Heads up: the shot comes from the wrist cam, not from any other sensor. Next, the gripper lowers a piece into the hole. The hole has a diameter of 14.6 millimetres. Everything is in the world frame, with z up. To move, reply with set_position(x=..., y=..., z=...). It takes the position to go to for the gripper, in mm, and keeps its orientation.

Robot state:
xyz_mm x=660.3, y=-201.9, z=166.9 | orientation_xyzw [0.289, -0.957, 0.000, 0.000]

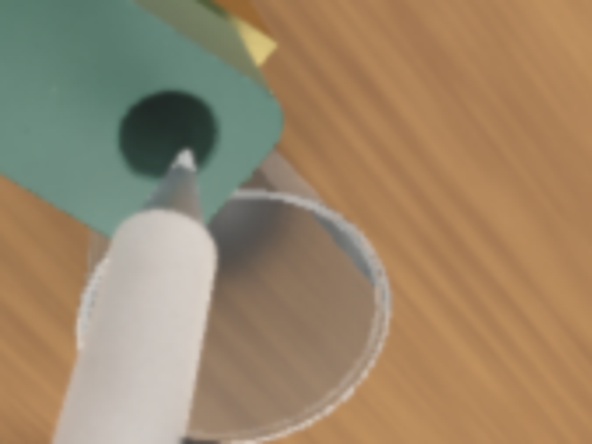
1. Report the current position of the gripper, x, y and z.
x=660.3, y=-201.9, z=166.9

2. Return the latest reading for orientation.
[0.289, -0.957, 0.000, 0.000]

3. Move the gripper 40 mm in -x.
set_position(x=620.3, y=-201.9, z=166.9)

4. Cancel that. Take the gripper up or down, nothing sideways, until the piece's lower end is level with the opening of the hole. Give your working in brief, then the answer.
Now at x=660.3, y=-201.9, z=166.9
Move by x=0.0, y=0.0, z=-0.4
x: 660.3 + 0.0 = 660.3
y: -201.9 + 0.0 = -201.9
z: 166.9 - 0.4 = 166.5
Answer: set_position(x=660.3, y=-201.9, z=166.5)
